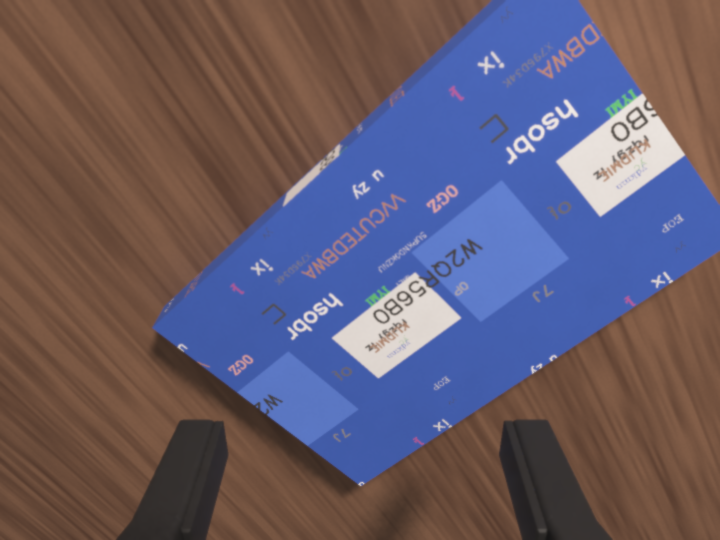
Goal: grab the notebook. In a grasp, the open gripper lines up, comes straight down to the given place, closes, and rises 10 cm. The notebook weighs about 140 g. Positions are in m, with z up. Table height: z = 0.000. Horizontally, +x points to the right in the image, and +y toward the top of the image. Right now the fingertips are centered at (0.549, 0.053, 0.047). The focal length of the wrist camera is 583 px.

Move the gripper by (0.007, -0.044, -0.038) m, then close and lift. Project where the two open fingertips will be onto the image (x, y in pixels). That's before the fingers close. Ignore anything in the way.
(282, 451) and (484, 451)

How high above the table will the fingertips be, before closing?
0.009 m

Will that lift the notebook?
No

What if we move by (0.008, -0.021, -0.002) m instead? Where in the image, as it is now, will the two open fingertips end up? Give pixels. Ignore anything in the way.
(264, 488) and (518, 488)

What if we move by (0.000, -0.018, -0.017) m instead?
(244, 441) and (482, 441)

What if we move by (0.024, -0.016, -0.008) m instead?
(322, 458) and (572, 458)

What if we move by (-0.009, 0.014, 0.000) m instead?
(184, 395) and (471, 394)

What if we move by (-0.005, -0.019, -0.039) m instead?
(240, 394) and (454, 393)

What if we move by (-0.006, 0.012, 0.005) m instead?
(193, 417) and (487, 417)
